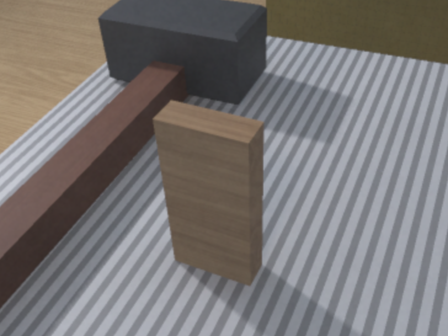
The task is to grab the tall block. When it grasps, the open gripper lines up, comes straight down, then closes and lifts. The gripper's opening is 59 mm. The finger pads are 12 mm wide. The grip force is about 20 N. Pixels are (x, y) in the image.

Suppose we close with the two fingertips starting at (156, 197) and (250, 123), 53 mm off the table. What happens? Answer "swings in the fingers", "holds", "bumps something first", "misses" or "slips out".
holds
